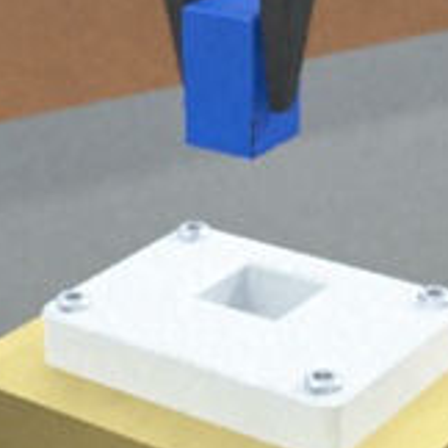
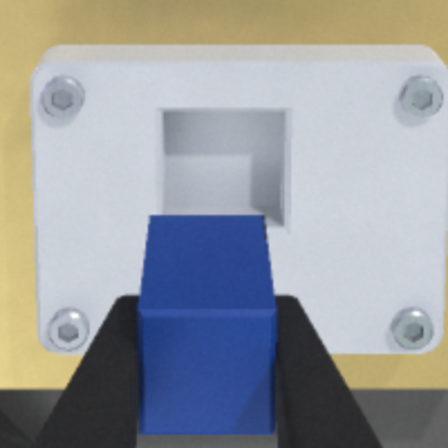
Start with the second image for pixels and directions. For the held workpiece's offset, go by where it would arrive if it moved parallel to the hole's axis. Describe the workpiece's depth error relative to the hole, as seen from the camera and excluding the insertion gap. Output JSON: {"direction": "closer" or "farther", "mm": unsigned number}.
{"direction": "farther", "mm": 2}

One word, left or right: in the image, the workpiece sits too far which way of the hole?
left

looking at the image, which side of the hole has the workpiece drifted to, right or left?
left

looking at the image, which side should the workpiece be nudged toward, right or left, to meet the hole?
right
